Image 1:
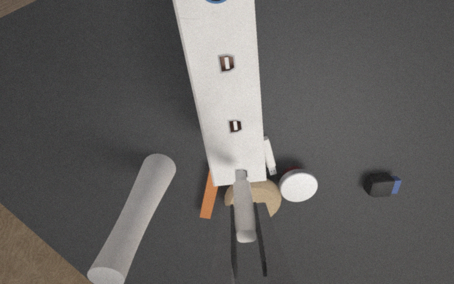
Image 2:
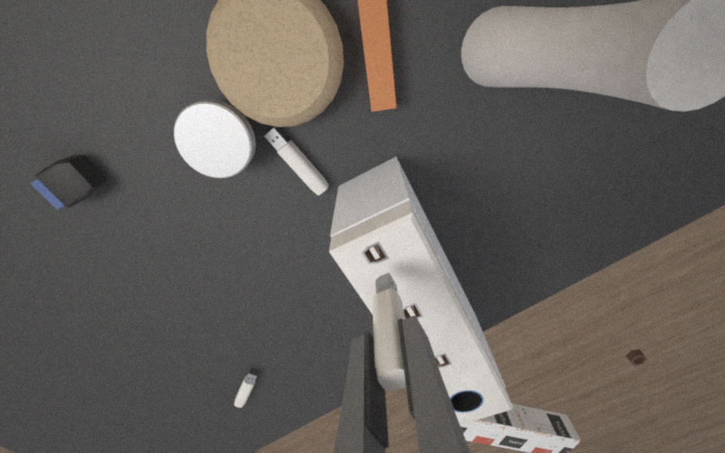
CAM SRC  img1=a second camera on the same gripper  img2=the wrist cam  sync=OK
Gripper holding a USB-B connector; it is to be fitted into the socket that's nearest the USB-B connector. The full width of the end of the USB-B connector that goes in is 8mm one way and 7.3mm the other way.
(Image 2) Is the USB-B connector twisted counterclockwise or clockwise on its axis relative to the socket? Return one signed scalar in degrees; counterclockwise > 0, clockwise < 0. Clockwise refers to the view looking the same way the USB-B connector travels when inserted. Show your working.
Across its tip, its midline runs from [377, 284] to [392, 278]
Matched to the socket, that would run from [378, 284] to [392, 278]
So it's rolled about 1° clockwise
Final answer: -1

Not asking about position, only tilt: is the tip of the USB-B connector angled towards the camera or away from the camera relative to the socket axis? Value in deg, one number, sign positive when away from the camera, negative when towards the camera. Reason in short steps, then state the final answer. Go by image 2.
If it were straight, the USB-B connector would be seen about 38° from end-on
It's seen about 38° from end-on
Its rear end leans 38 - 38 = 0°
Final answer: 0

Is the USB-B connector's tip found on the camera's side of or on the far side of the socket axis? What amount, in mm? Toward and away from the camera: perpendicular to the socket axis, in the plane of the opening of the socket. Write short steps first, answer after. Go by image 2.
Image 2: tip at [385, 281], socket at [374, 254]
Image 1: tip at [240, 174], socket at [241, 174]
Let g be the gap along the axis, d the offset away from image 2's camera, and s the offset to the right in image 2
s ≈ 3.9 mm
In image 2 it looks 12.2 mm out along the axis: 0.54 g + 0.84 d - 0.02 s = 12.2
In image 1 it looks 0.3 mm out along the axis: 0.6 g - 0.74 d - 0.3 s = 0.3
Solving: g = 11.4 mm, d = 7.3 mm
Final answer: far side, 7.3 mm
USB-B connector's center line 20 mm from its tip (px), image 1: [242, 194]
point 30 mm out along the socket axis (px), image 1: [244, 202]
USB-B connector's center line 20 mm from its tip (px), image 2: [388, 313]
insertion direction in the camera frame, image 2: [0.00, -0.47, 0.88]
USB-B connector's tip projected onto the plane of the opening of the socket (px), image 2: [383, 266]
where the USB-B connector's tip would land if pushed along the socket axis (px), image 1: [239, 165]

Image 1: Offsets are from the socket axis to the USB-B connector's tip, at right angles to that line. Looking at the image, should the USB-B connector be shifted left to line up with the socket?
No

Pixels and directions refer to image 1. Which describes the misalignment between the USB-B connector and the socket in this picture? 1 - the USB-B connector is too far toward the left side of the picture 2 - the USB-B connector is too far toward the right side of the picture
1
